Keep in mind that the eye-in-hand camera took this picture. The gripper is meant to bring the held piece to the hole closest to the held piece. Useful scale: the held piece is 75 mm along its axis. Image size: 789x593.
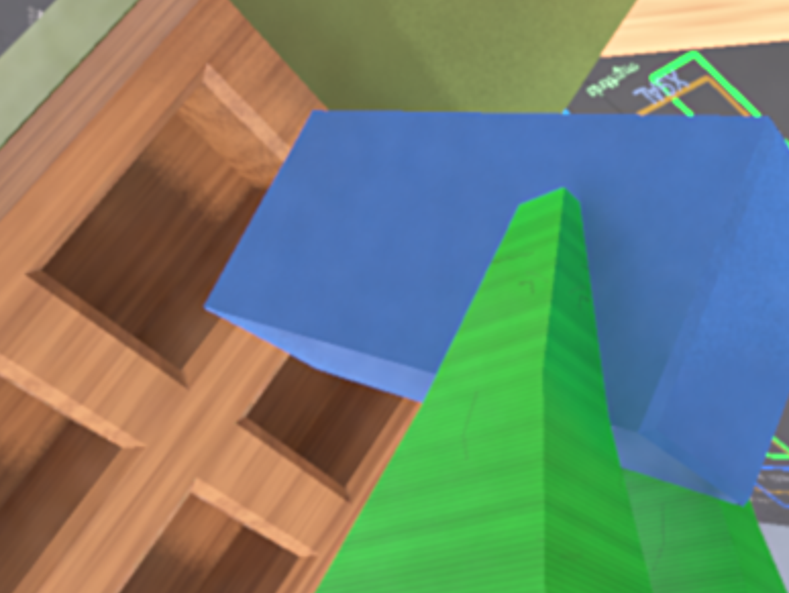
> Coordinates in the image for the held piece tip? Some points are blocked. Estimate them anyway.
(311, 242)
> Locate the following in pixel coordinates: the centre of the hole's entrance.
(197, 229)
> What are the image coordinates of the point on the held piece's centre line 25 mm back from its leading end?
(421, 261)
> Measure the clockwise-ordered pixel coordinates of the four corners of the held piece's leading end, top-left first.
(310, 119), (400, 189), (312, 359), (209, 303)
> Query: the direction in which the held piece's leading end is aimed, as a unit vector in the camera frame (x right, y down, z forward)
[-0.74, -0.15, 0.65]
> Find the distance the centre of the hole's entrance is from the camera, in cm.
16.6 cm
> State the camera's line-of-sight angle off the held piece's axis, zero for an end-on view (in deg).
33
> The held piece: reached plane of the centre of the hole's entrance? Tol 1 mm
No
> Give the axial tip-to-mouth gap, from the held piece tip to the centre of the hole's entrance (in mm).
26
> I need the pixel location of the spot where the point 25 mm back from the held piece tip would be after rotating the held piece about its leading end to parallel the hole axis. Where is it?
(421, 261)
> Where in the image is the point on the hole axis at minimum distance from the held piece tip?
(287, 245)
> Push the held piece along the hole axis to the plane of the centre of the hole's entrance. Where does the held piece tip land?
(220, 226)
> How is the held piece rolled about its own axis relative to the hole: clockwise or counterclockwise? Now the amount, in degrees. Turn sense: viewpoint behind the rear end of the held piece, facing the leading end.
9° counterclockwise
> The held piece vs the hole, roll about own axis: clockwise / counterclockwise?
Counterclockwise
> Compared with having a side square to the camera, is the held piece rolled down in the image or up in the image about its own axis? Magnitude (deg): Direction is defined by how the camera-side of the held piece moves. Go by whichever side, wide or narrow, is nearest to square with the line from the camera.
21° up
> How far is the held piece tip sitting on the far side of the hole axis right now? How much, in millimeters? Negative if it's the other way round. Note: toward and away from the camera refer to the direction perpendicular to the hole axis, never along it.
4
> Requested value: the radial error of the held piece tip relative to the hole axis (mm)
4
